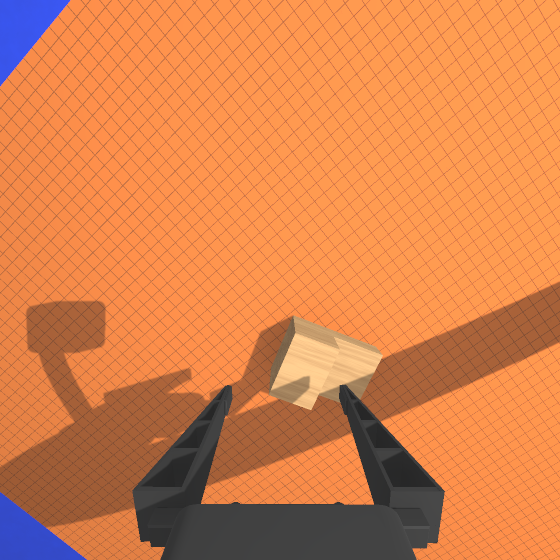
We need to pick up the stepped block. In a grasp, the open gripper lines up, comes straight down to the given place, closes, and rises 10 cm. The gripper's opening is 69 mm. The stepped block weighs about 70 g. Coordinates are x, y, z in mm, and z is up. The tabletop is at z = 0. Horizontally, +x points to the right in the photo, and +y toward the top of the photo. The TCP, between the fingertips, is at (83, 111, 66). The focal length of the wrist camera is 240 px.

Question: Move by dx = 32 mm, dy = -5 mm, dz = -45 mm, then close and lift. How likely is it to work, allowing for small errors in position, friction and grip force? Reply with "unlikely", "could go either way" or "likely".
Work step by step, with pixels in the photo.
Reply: Open fingertips: (282, 362) and (365, 362)
Their height above the table: 20 mm
Way in: a finger hits the stepped block at (280, 381).
Answer: unlikely
